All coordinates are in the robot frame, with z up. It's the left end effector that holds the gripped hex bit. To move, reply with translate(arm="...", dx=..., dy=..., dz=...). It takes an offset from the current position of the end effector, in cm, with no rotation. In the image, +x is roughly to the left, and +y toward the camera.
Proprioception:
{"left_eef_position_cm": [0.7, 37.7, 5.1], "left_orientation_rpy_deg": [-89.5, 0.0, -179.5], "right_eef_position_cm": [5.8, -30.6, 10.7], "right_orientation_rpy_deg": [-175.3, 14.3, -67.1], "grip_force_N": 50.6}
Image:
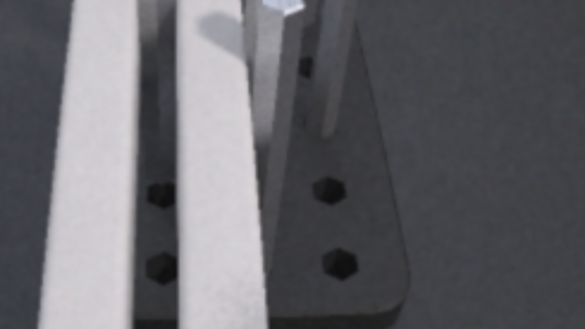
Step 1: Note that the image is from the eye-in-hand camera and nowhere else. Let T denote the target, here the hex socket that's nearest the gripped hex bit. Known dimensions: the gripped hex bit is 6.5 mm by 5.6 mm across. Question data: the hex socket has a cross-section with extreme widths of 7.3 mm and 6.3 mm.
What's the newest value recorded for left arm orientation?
[-89.5, 0.0, -179.5]
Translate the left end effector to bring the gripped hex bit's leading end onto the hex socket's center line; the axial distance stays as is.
translate(arm="left", dx=0.0, dy=-0.1, dz=0.0)
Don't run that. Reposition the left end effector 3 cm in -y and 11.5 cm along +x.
translate(arm="left", dx=11.5, dy=-3.0, dz=0.0)
